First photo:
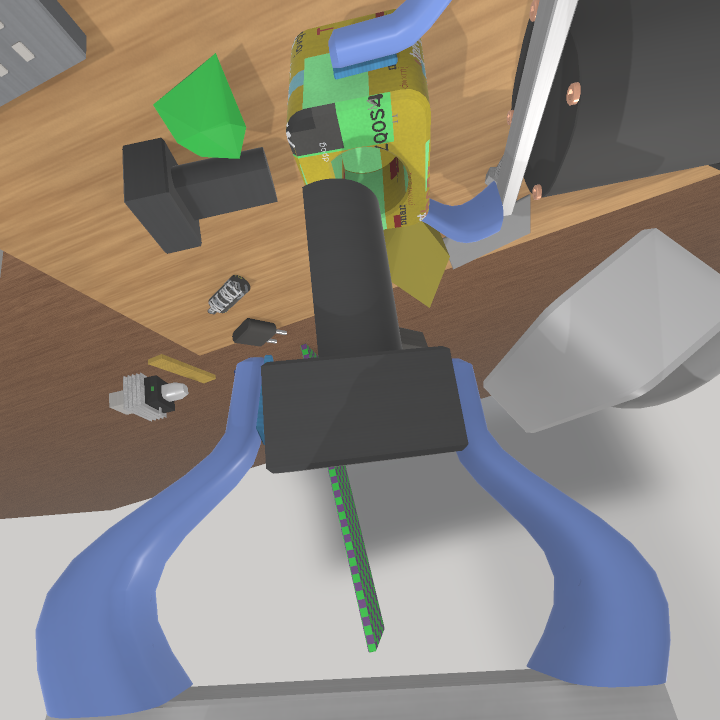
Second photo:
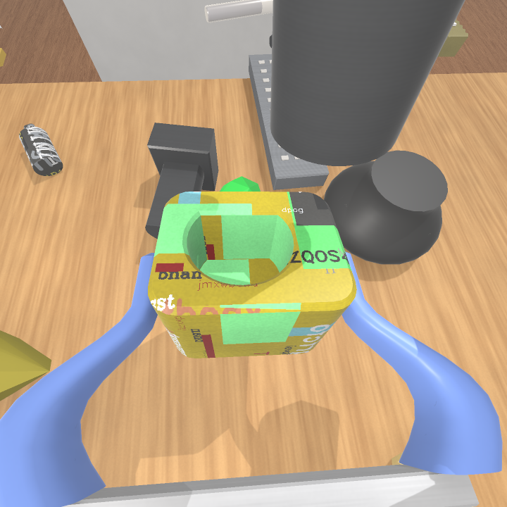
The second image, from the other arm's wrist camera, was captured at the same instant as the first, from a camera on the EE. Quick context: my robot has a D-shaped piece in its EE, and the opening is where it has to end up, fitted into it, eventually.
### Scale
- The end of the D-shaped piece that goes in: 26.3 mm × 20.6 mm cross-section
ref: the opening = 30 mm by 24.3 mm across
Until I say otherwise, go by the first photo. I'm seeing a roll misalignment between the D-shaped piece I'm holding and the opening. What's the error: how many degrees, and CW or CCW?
14° CW

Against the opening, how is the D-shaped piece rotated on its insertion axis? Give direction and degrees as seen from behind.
Clockwise 14°

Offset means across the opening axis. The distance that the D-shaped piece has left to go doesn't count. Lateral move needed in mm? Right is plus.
10.3 mm

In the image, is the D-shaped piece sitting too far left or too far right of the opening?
Left

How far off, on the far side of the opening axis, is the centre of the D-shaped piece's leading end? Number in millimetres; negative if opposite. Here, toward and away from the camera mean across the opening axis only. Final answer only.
-17.5

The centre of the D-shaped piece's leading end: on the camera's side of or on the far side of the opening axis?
Camera's side

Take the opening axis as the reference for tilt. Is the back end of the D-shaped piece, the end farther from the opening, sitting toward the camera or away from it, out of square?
Away from it

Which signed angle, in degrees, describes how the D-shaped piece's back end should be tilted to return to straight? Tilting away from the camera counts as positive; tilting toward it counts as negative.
-5°
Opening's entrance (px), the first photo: (365, 188)
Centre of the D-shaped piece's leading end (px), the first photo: (332, 215)
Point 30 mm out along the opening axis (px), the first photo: (367, 260)
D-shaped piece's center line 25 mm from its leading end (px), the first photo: (342, 297)
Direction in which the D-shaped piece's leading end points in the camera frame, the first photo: [-0.12, -0.96, 0.26]
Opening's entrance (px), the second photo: (240, 236)
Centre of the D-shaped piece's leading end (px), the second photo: (332, 124)
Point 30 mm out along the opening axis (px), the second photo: (244, 129)
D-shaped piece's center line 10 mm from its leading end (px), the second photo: (344, 71)
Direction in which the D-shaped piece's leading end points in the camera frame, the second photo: [0.05, 0.52, 0.86]
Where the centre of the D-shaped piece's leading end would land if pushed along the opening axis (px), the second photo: (303, 217)
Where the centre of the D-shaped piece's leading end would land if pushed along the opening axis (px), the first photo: (332, 142)

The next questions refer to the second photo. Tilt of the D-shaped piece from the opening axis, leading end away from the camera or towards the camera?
Away

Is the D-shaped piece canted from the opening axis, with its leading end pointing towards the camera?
No
